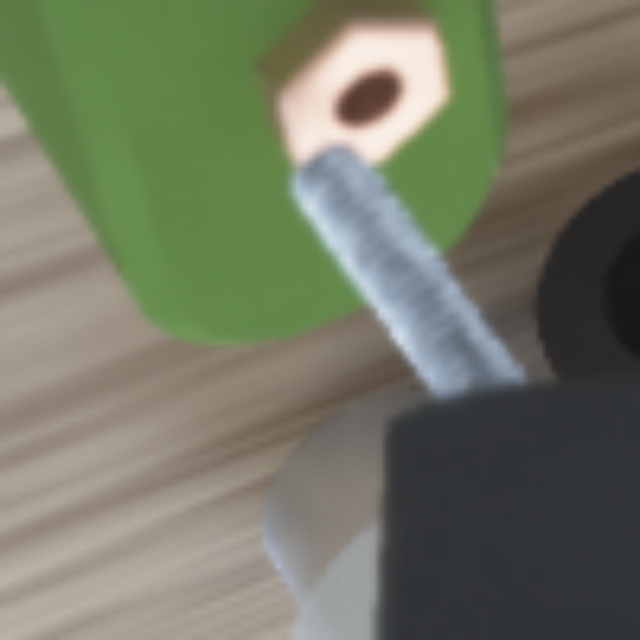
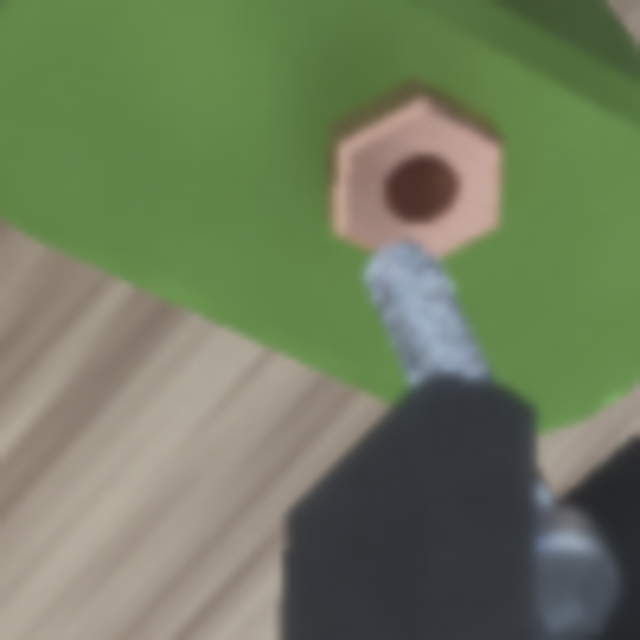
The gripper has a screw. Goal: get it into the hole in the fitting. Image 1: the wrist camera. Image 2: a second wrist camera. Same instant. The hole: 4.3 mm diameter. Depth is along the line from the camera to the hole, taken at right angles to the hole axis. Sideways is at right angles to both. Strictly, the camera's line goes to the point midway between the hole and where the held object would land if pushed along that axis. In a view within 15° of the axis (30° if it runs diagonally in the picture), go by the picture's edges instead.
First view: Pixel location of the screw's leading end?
(325, 167)
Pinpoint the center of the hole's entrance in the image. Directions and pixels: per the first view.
(369, 98)
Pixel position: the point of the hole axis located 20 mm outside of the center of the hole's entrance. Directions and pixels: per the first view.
(563, 361)
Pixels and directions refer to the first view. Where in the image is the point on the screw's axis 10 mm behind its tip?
(418, 298)
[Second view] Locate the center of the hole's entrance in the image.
(421, 189)
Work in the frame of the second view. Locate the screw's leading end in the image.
(402, 272)
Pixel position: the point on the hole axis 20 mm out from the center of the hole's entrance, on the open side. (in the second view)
(512, 371)
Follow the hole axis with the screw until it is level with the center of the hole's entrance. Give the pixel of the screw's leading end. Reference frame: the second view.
(392, 251)
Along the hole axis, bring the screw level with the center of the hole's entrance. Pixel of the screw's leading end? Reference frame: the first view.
(304, 137)
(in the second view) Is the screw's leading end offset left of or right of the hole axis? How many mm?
3 mm left
